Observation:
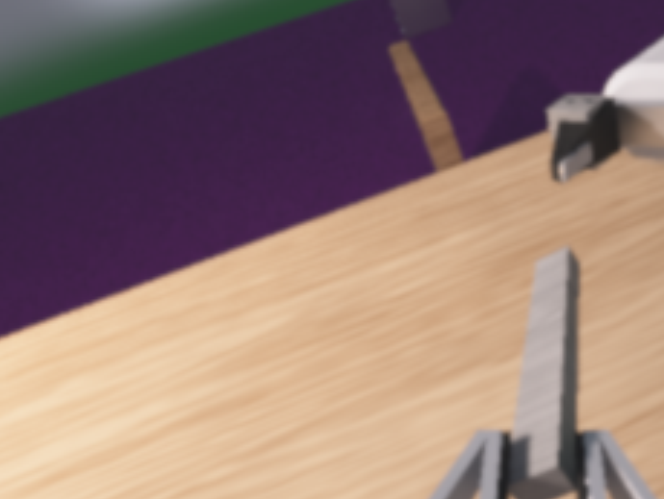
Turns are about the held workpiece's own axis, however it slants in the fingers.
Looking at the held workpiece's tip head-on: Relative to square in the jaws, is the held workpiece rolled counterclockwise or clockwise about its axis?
Clockwise

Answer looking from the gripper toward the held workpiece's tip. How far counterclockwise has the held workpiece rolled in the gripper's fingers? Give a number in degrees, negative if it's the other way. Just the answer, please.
31

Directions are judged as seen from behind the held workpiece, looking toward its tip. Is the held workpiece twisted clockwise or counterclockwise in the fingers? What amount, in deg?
Counterclockwise, 31 degrees

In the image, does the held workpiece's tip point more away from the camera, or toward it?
Away

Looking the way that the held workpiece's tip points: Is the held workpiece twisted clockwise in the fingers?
No
